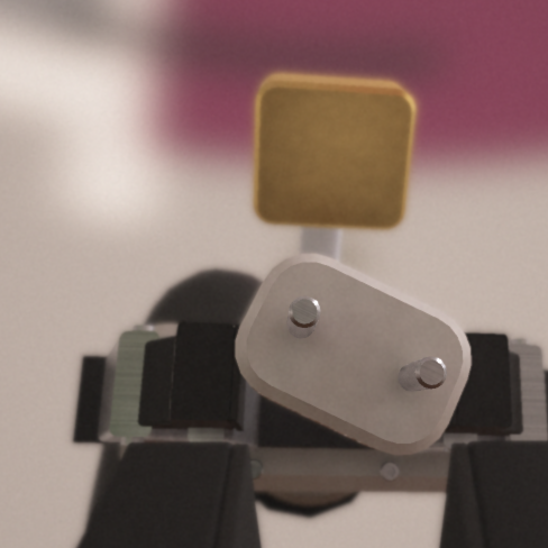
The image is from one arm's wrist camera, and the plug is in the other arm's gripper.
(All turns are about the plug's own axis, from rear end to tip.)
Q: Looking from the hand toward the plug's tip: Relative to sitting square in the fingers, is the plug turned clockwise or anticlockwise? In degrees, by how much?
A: anticlockwise, 24°

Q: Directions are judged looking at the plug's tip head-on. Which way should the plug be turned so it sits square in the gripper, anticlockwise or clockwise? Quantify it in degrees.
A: anticlockwise, 24°

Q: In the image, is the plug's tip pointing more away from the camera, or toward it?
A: toward
